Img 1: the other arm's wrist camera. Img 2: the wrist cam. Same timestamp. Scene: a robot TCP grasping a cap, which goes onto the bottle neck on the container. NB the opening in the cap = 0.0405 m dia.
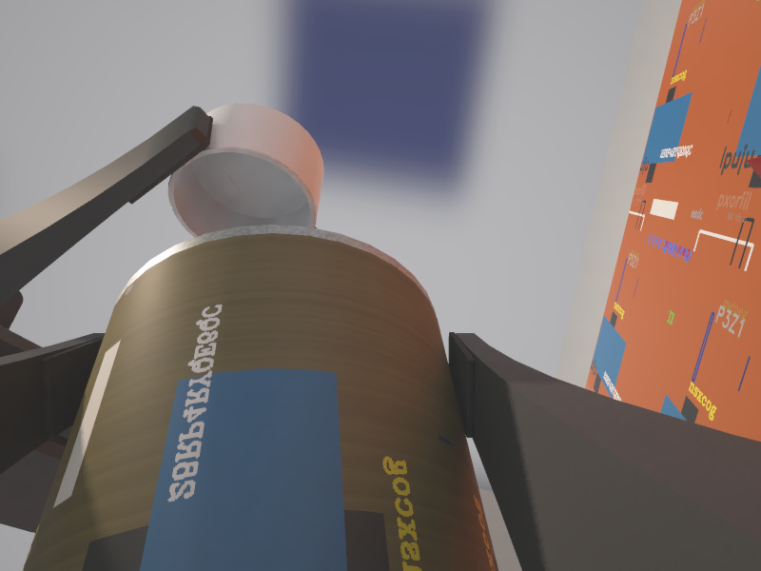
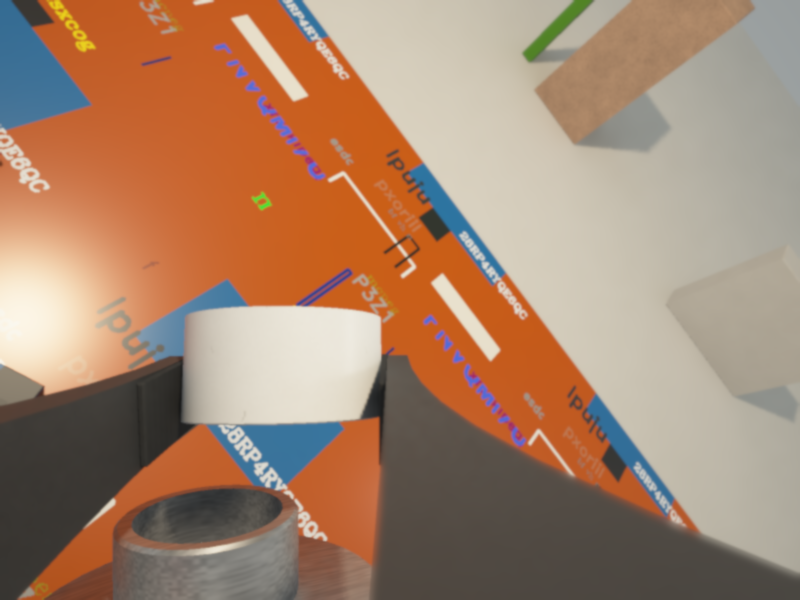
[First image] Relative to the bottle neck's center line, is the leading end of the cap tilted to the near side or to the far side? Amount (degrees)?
6° to the far side

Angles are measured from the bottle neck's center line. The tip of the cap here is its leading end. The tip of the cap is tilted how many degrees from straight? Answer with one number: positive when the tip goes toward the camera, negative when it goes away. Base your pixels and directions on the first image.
-6°

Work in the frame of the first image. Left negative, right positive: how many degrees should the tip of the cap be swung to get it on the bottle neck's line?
7°

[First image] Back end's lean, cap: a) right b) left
a

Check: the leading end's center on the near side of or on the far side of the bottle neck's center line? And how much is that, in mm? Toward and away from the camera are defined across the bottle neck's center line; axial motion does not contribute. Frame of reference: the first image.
11.1 mm to the near side

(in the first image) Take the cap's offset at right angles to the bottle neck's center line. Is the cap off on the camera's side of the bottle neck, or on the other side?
the camera's side

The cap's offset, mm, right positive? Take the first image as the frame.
-13.7 mm

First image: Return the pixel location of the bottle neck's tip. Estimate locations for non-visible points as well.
(284, 290)

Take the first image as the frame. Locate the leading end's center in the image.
(243, 209)

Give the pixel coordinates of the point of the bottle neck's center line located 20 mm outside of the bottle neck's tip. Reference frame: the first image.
(286, 246)

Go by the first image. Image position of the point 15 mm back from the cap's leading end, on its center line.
(252, 178)

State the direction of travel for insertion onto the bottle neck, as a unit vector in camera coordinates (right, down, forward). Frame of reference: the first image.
[0.10, 0.70, -0.71]

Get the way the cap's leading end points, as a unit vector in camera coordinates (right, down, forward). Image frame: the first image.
[-0.03, 0.75, -0.66]

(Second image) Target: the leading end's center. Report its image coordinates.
(284, 418)

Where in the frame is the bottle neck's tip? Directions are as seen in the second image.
(210, 512)

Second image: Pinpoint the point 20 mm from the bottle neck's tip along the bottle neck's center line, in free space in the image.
(210, 425)

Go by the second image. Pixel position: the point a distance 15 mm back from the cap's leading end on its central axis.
(285, 351)

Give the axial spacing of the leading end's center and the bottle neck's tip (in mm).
22.0

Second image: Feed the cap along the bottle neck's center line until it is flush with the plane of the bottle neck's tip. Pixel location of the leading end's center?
(285, 515)

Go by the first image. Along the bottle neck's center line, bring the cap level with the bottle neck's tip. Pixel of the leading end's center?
(236, 257)

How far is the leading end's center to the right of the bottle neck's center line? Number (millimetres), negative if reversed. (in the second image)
+16.4

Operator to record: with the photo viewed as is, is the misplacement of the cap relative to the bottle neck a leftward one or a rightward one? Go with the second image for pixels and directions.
Rightward

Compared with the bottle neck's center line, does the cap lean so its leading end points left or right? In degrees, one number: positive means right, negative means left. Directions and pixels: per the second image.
-2

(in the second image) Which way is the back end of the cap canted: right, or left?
It's canted right.
